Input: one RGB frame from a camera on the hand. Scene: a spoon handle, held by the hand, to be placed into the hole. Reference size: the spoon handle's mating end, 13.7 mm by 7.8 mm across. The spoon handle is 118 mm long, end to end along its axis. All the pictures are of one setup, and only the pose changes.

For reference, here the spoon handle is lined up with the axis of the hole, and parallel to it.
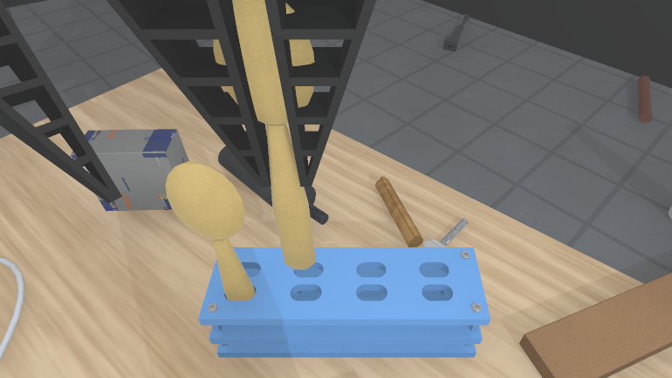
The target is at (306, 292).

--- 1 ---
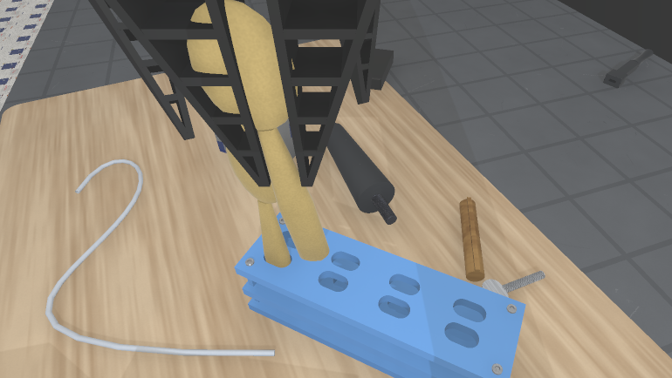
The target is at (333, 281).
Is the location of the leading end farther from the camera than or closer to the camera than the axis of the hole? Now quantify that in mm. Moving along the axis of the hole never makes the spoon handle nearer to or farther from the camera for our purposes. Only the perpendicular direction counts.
1.6 mm farther
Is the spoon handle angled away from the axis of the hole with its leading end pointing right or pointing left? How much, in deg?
7° right
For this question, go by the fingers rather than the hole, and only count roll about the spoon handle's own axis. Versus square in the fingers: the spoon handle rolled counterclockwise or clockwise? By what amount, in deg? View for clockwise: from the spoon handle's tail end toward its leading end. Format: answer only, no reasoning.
0°
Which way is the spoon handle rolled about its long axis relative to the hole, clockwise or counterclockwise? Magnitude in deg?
25° counterclockwise
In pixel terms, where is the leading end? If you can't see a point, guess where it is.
(316, 256)
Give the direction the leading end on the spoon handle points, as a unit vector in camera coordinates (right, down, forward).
[0.12, 0.65, 0.75]

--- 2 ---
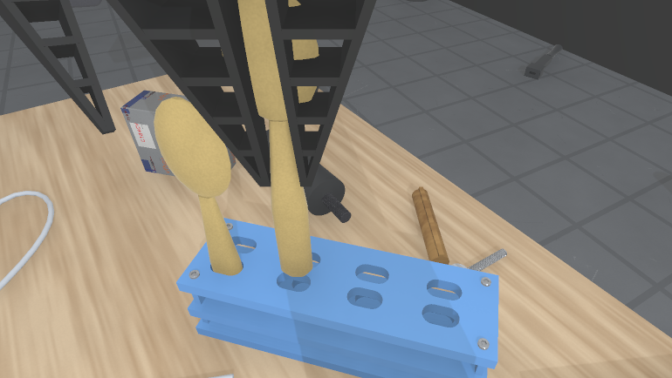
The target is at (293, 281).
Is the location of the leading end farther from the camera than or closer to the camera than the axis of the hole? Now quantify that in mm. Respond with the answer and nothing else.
3.5 mm farther
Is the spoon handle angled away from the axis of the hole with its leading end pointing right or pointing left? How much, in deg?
0°
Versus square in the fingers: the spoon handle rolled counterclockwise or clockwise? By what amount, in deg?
0°
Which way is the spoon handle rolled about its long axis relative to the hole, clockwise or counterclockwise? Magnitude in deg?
15° counterclockwise
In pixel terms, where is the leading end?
(297, 272)
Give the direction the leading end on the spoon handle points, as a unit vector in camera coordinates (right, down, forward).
[-0.02, 0.77, 0.64]

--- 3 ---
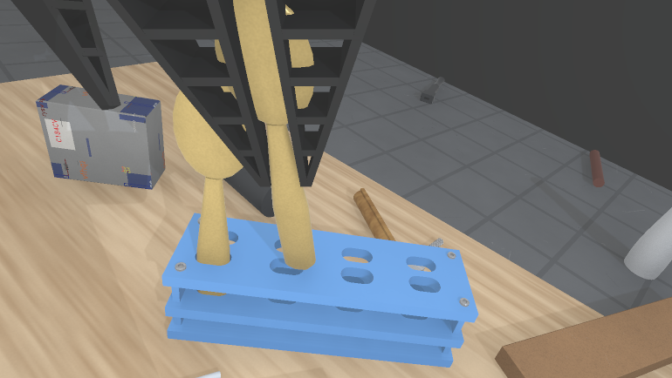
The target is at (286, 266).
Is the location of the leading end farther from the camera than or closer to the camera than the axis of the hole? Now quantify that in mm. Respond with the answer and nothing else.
0.8 mm farther
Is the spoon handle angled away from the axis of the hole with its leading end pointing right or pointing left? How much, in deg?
11° right
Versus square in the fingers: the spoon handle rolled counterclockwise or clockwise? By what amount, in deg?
6° clockwise
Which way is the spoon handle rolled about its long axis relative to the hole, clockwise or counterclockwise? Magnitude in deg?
6° clockwise
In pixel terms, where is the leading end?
(301, 265)
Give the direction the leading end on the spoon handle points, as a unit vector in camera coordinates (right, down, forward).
[0.00, 0.72, 0.70]

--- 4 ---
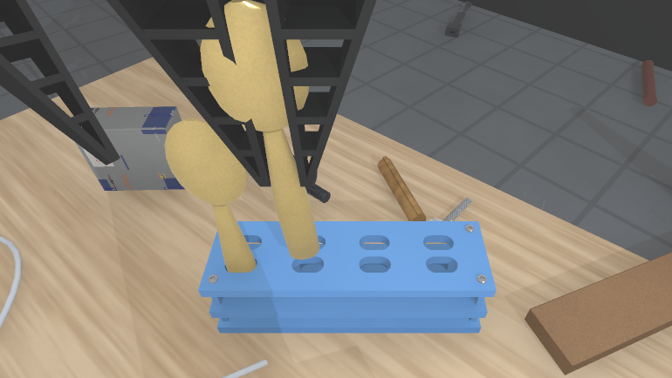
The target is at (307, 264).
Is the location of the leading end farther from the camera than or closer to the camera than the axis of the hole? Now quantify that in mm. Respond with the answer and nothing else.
1.6 mm closer
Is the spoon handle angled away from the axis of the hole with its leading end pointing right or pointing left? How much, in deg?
3° right
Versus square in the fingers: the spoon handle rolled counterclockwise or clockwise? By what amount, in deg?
12° counterclockwise
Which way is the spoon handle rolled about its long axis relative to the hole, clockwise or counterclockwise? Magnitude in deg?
12° counterclockwise
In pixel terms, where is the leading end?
(305, 254)
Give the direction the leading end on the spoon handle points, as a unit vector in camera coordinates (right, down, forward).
[0.03, 0.64, 0.77]

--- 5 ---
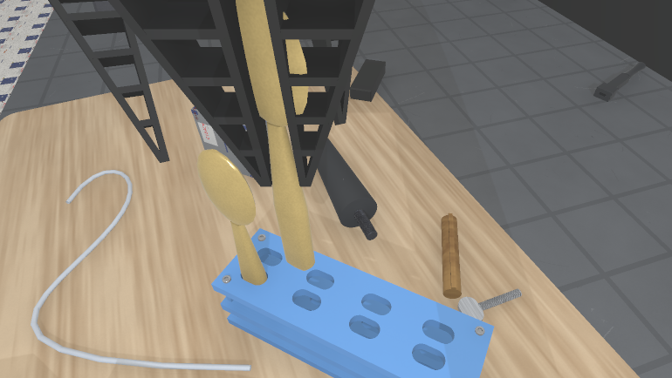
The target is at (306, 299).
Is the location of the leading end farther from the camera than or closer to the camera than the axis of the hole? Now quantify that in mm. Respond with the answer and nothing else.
0.4 mm farther
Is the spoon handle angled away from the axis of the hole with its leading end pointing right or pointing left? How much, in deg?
0°
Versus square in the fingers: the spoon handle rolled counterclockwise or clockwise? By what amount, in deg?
26° clockwise
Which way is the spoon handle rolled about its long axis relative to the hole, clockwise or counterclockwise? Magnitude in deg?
0°
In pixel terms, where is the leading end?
(301, 264)
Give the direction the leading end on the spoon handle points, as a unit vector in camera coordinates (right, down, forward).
[0.00, 0.72, 0.70]
